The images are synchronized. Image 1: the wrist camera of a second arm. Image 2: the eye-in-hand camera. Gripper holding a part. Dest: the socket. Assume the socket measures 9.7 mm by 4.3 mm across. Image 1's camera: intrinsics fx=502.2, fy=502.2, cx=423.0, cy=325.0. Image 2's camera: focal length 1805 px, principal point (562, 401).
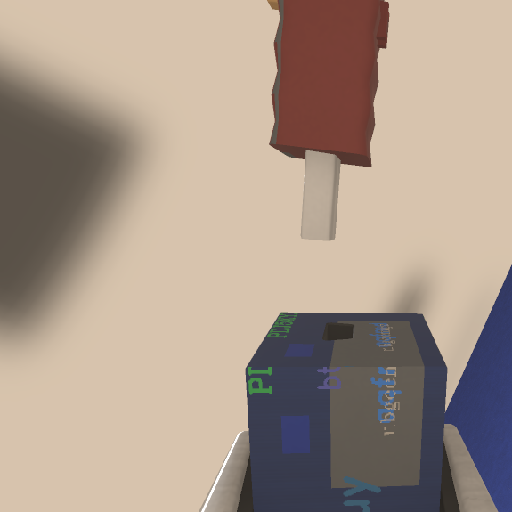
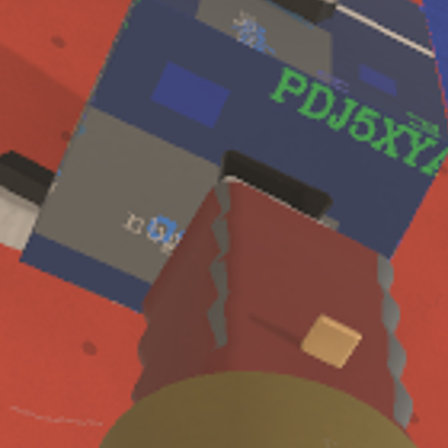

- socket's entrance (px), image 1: (339, 331)
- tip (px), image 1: (319, 239)
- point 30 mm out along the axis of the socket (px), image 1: (338, 133)
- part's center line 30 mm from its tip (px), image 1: (333, 22)
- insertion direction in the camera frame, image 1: [-0.04, 0.96, 0.27]
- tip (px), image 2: (267, 220)
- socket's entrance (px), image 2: (269, 196)
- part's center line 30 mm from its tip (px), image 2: (270, 421)
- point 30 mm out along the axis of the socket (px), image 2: (258, 333)
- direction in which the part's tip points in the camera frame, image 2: [-0.14, -0.52, 0.84]
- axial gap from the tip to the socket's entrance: 14.8 mm
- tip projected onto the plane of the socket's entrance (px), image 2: (272, 161)
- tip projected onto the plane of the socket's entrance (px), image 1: (320, 332)
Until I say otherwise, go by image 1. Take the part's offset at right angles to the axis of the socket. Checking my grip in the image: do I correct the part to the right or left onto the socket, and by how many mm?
Right, 3.0 mm
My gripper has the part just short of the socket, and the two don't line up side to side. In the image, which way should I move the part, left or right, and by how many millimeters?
Right, 3.0 mm
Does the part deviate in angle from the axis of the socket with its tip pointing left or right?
left
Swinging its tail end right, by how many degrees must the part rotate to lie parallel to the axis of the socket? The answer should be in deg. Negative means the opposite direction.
-5
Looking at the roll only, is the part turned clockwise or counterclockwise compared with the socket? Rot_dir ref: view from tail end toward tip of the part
clockwise
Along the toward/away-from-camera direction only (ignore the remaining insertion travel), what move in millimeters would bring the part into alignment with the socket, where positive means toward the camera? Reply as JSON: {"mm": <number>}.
{"mm": -0.9}
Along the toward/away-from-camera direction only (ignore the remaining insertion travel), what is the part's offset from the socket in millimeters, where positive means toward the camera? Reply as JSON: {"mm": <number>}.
{"mm": 0.9}
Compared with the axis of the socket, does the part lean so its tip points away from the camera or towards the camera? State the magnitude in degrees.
towards, 4°
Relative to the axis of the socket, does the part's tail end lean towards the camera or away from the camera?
away
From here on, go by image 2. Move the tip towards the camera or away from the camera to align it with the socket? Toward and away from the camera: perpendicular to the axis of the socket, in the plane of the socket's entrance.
away
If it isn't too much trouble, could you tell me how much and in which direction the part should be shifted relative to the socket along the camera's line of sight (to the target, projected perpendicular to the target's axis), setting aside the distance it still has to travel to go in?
3.1 mm away from the camera
